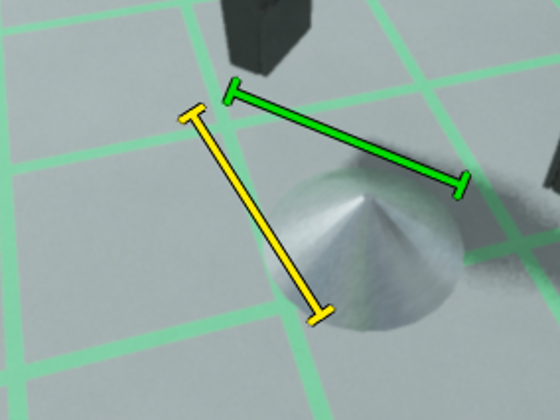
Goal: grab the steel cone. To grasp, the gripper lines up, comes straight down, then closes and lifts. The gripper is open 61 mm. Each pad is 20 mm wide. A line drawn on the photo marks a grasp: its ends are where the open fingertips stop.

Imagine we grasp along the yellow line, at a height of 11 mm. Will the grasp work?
No
